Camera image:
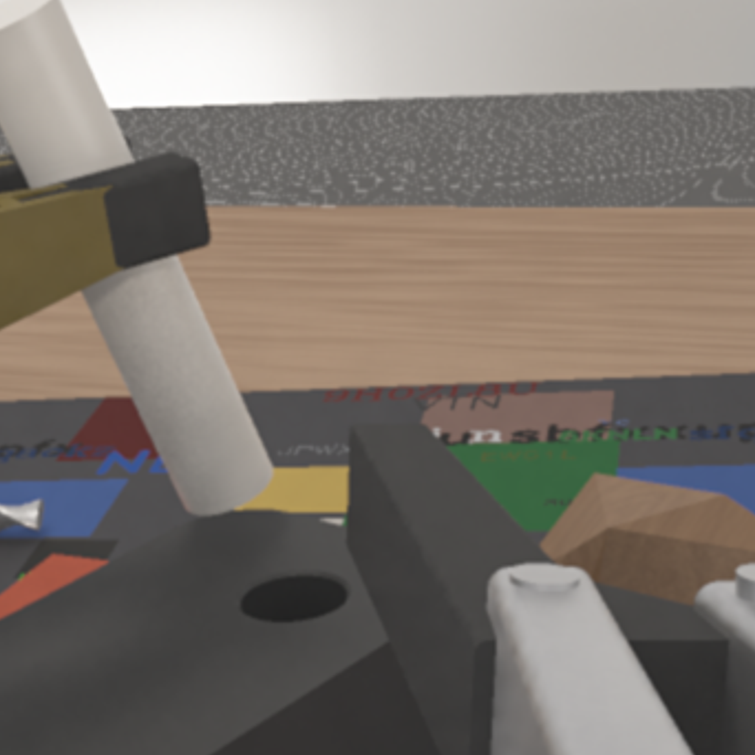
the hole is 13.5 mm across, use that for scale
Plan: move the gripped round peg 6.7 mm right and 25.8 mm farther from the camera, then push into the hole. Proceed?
Not yet. That move goes the wrong way. Swing the gripped round peg's back end 15° right and 7° farther from the camera, pivoting on its tip. Shift the gripped round peg 6.7 mm right and 25.8 mm closer to the camera. Then guide it straight in.
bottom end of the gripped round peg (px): [228, 486]
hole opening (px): [293, 595]
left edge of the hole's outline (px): [239, 601]
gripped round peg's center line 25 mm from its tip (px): [157, 334]
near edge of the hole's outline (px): [297, 619]
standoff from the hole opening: 5.2 mm
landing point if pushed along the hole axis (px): [232, 520]
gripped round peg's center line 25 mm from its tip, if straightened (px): [205, 313]
